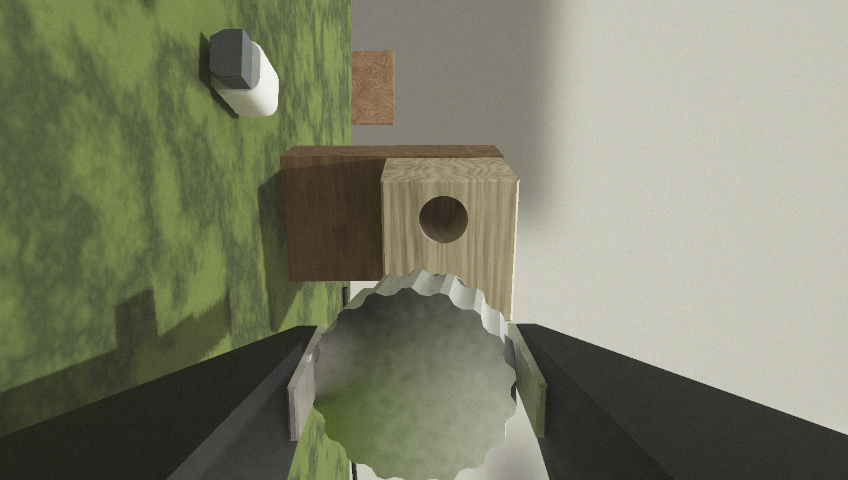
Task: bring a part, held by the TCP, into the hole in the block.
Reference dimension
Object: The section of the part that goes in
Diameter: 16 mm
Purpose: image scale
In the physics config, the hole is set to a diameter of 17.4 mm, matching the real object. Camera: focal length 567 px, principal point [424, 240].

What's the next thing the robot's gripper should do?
Tilt the part's back end 7 degrees right and 9 degrees to the far side, pivoting on its leading end. Shift the part 3.4 mm right and 11.2 mm to the near side. Then push it straight in.
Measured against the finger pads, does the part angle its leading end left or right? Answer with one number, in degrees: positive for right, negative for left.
8
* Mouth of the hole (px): [443, 220]
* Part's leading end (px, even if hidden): [444, 298]
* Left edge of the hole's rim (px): [419, 223]
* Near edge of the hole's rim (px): [440, 196]
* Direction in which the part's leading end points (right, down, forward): [0.13, -0.17, 0.98]
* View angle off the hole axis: 16 degrees
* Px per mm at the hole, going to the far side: 2.7
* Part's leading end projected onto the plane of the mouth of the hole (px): [438, 251]
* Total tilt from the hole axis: 12 degrees
